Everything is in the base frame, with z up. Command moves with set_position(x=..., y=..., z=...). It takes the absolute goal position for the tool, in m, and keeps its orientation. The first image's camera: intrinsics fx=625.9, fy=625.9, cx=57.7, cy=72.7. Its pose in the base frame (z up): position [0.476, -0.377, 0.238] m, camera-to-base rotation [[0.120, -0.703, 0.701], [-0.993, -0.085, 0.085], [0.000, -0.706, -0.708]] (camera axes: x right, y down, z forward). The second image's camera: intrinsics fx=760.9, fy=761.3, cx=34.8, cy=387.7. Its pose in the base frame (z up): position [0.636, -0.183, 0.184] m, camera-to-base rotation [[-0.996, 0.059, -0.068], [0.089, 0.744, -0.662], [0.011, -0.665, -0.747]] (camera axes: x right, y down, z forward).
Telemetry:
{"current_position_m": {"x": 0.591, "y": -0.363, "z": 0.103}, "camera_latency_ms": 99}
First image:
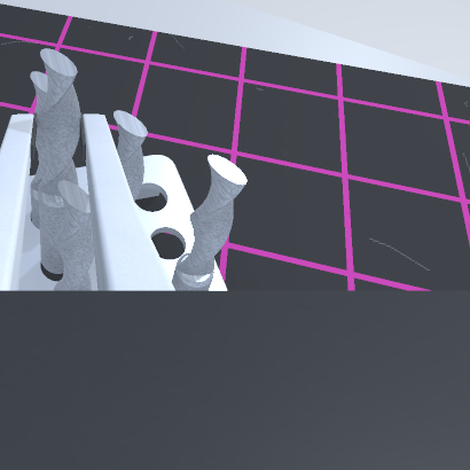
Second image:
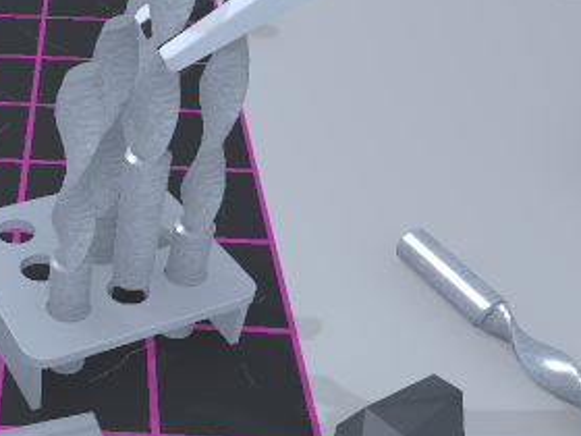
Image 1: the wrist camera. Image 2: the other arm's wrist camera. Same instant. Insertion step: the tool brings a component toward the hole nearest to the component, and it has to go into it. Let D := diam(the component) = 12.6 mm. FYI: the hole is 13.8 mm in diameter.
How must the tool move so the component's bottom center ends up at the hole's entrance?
set_position(x=0.591, y=-0.363, z=0.099)
